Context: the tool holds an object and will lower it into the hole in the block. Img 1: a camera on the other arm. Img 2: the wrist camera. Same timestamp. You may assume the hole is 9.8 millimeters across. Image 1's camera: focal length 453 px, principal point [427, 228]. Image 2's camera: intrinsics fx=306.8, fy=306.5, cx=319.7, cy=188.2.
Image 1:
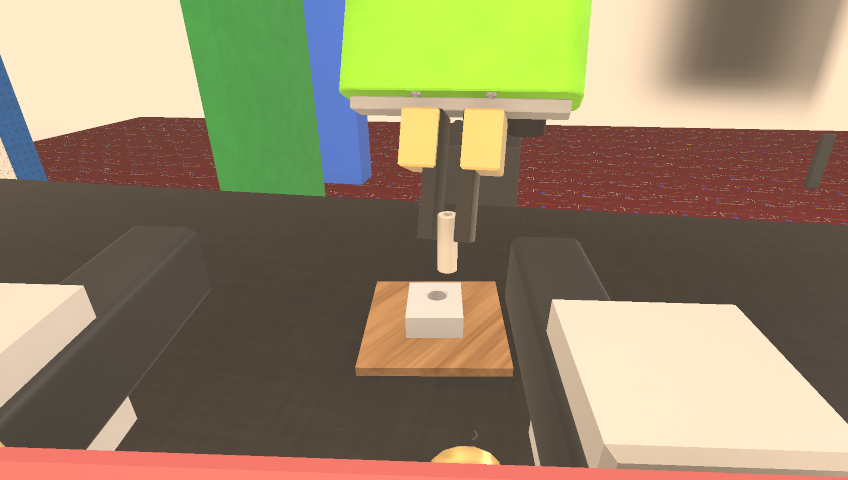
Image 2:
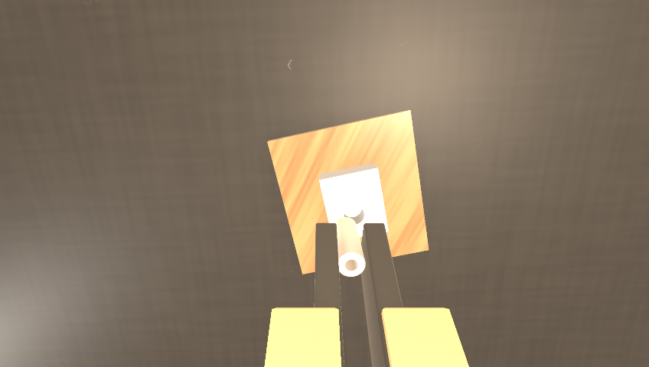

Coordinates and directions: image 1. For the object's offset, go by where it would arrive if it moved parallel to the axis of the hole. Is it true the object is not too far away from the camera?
Yes
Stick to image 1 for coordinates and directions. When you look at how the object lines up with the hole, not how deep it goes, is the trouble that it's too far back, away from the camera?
No
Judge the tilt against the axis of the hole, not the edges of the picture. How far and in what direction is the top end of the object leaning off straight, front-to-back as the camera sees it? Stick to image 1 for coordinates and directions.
3° away from the camera
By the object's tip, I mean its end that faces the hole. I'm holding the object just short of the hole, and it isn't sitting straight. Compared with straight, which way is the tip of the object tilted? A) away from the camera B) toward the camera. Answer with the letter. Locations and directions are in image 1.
B
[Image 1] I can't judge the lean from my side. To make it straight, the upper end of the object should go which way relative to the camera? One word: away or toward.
toward
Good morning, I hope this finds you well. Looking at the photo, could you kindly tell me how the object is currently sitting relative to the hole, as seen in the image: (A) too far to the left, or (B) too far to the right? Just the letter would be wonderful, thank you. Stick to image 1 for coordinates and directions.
B
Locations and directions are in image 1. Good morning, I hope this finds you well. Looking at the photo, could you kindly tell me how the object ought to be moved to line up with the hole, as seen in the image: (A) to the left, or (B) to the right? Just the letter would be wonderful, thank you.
A
